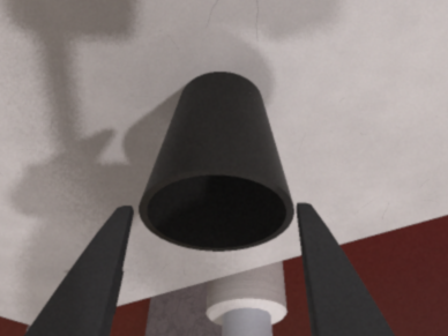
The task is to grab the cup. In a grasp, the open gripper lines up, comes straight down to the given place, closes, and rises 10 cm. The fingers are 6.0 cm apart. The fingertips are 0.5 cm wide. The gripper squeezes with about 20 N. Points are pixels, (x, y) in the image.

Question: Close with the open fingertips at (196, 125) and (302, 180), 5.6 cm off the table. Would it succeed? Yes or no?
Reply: No
